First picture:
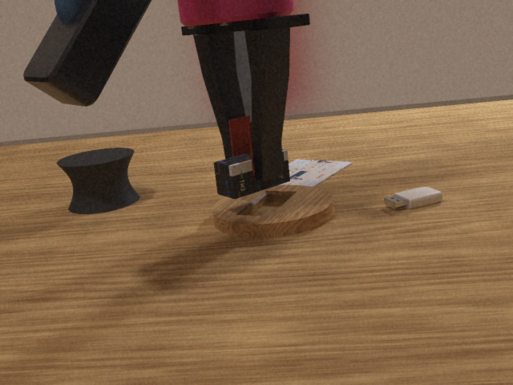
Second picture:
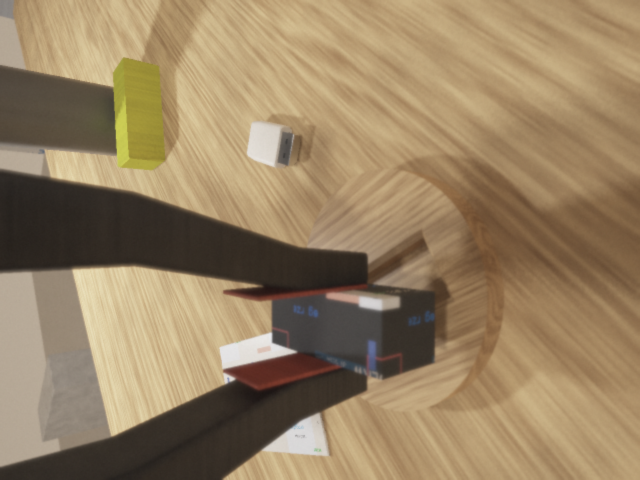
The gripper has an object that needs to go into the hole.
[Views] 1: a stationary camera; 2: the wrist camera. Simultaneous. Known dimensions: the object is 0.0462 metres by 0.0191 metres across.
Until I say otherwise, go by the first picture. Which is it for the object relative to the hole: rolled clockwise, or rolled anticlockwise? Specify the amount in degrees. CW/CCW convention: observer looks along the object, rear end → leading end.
29° clockwise

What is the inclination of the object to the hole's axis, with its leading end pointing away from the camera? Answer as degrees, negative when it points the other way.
0

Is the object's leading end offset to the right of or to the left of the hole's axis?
left

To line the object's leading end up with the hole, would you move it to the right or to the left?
right
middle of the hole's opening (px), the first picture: [267, 202]
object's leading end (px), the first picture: [254, 187]
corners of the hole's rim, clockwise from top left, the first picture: [239, 213], [266, 191], [293, 192], [268, 215]
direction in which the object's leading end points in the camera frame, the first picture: [0.10, 0.95, 0.29]
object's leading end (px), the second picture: [371, 314]
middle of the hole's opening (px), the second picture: [380, 296]
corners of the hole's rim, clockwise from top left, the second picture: [330, 295], [419, 237], [446, 297], [348, 347]
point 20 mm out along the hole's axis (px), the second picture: [337, 302]
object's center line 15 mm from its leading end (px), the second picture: [335, 321]
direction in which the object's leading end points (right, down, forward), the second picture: [0.76, 0.00, 0.65]
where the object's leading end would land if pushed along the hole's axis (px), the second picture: [396, 310]
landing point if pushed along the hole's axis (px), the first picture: [256, 204]

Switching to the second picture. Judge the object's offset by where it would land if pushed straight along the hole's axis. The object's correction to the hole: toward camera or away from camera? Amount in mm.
Away from camera, 5 mm.
